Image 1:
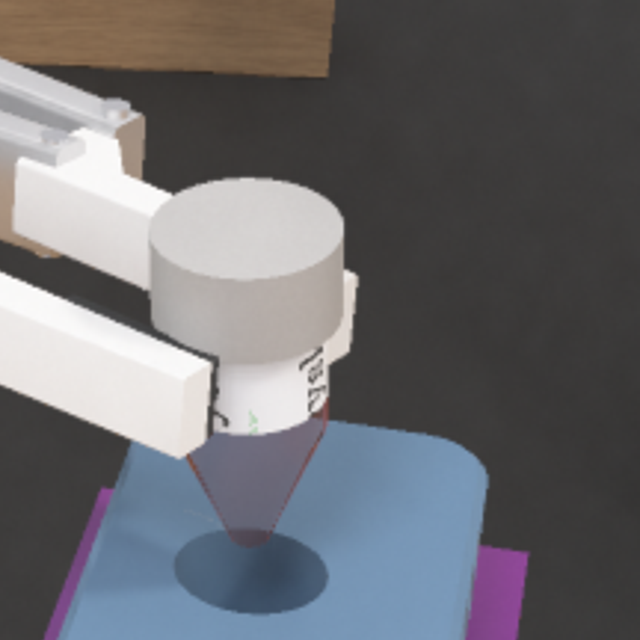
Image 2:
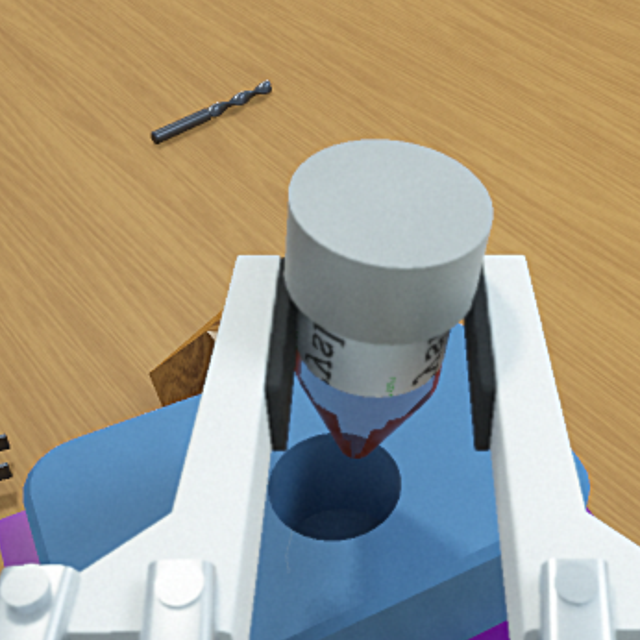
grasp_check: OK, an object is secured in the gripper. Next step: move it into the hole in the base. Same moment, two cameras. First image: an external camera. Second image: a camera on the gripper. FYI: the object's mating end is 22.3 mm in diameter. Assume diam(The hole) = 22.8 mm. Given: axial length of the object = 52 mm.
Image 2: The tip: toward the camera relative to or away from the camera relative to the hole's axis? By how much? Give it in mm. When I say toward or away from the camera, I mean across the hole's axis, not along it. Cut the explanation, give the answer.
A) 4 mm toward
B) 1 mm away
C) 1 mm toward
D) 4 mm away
B

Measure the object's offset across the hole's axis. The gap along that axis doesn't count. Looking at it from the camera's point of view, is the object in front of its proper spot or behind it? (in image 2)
behind

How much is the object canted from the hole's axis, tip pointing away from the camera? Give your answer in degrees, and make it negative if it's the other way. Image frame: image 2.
2.3

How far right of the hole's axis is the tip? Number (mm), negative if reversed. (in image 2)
4

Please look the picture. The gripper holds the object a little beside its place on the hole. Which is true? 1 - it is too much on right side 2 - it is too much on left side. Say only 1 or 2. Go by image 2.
1

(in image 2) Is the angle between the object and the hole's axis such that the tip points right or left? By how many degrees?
left, 6.4 degrees

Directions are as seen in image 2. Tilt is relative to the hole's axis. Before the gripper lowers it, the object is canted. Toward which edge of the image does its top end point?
Right
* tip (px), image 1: (249, 535)
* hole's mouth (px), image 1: (250, 570)
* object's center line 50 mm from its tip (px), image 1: (246, 239)
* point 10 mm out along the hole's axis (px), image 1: (256, 512)
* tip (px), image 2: (355, 444)
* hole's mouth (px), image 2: (335, 484)
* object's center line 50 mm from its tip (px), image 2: (390, 210)
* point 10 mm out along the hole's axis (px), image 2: (332, 446)
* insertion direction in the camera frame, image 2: [-0.01, 0.75, 0.66]
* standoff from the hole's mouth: 8 mm
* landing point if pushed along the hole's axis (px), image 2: (356, 476)
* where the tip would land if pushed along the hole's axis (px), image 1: (245, 585)

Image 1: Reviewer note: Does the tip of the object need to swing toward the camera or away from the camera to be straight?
The tip needs to swing 4.5° toward the camera.

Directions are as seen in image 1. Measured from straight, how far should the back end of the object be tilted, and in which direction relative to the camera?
4.5°, away from the camera

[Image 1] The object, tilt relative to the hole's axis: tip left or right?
right

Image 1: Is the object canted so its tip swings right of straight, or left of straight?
Right
